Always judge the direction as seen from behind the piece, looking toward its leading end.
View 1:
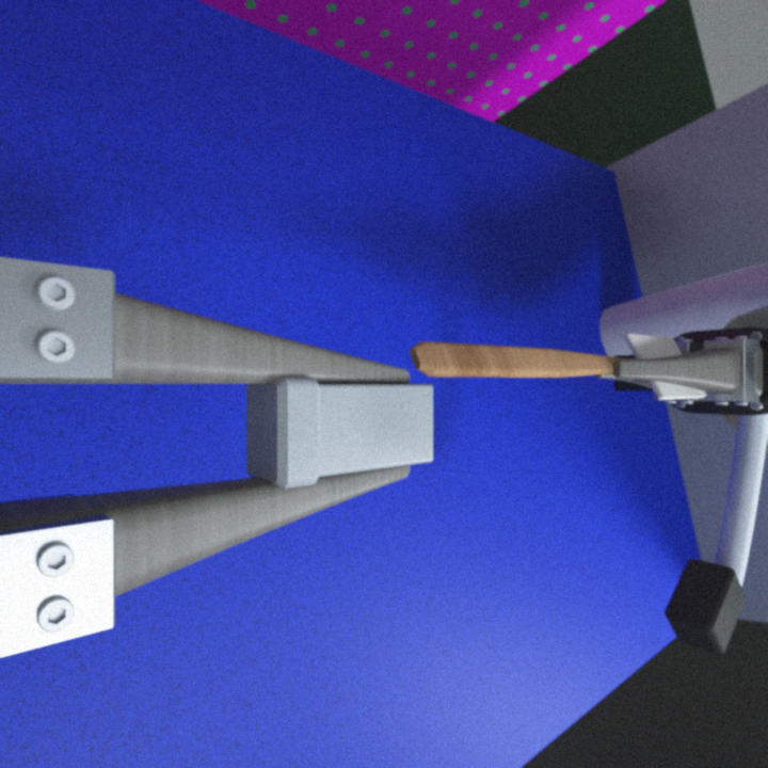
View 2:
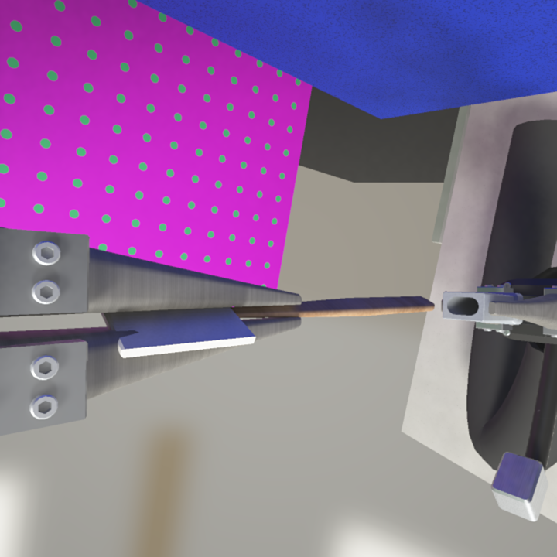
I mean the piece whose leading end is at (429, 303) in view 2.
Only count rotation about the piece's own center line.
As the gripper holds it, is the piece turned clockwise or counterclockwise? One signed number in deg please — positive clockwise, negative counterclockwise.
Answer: 29.3
